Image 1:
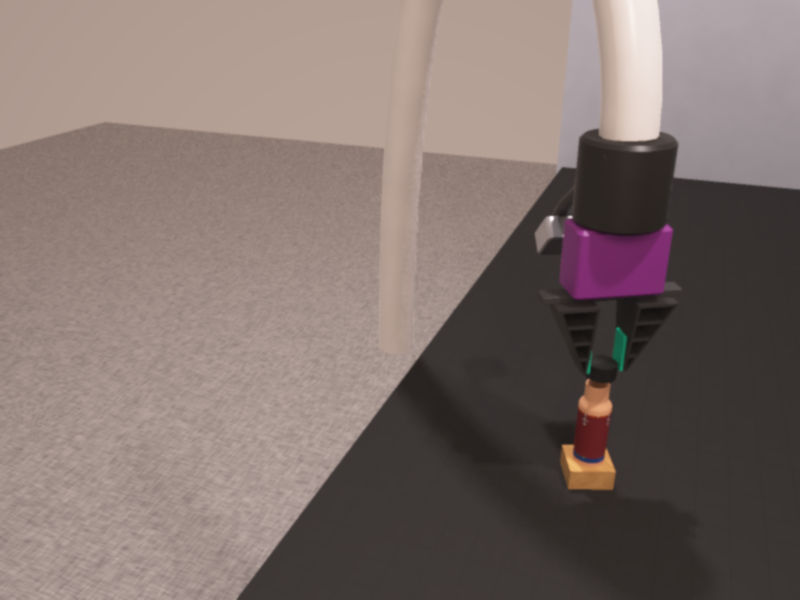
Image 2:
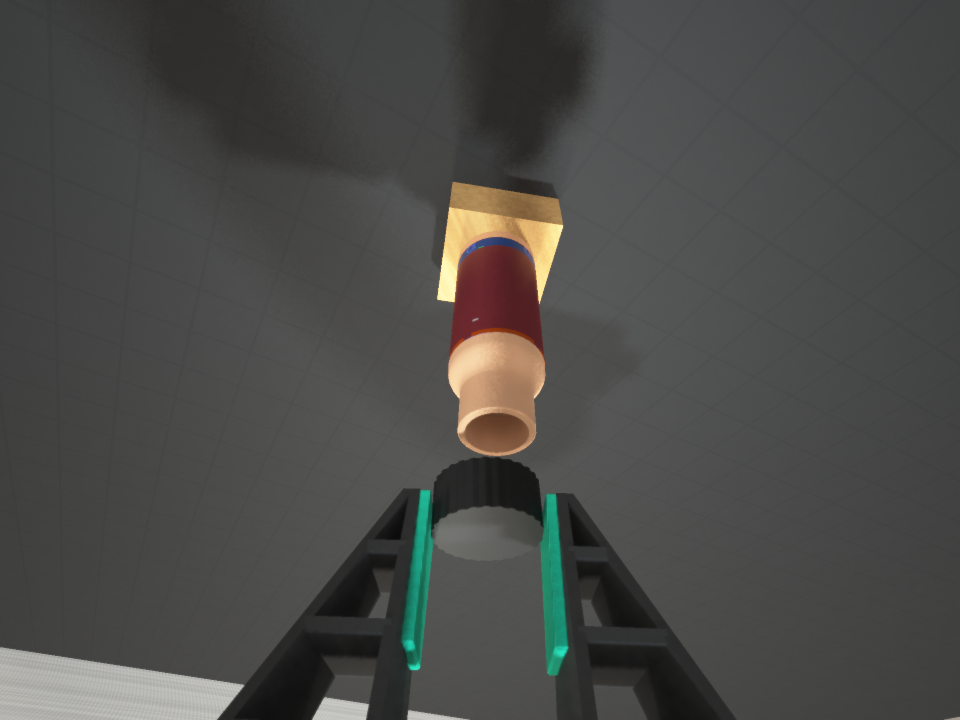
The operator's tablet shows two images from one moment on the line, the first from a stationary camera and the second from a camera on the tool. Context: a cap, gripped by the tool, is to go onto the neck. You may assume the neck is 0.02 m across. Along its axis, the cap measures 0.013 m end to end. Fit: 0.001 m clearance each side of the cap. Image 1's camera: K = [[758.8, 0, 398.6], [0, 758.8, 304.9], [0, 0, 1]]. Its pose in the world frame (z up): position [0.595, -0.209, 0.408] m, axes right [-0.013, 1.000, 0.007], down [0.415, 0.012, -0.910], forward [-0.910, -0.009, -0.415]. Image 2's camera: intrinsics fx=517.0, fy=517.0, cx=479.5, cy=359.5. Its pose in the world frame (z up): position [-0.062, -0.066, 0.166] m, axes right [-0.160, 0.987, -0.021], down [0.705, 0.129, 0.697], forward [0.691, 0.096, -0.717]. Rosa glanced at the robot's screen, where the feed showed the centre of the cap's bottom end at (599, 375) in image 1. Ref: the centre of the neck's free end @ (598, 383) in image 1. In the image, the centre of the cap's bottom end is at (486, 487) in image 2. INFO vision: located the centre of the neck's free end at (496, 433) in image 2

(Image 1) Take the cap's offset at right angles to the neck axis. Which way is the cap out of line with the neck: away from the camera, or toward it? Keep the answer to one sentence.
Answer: It is out of line toward the camera.
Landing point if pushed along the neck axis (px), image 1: (598, 387)
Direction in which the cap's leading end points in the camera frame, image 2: [-0.01, -0.70, 0.72]
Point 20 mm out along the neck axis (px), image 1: (600, 362)
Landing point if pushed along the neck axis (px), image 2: (487, 448)
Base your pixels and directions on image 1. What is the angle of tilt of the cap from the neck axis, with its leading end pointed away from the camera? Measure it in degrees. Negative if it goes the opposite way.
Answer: -1
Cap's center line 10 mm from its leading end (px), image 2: (487, 525)
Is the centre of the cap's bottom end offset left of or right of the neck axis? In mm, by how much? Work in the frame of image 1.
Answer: Right, 0.6 mm
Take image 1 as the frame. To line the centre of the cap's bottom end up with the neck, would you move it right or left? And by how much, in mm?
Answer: Left, 0.6 mm
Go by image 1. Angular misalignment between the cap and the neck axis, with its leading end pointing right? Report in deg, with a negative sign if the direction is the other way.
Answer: -2
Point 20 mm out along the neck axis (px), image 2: (496, 504)
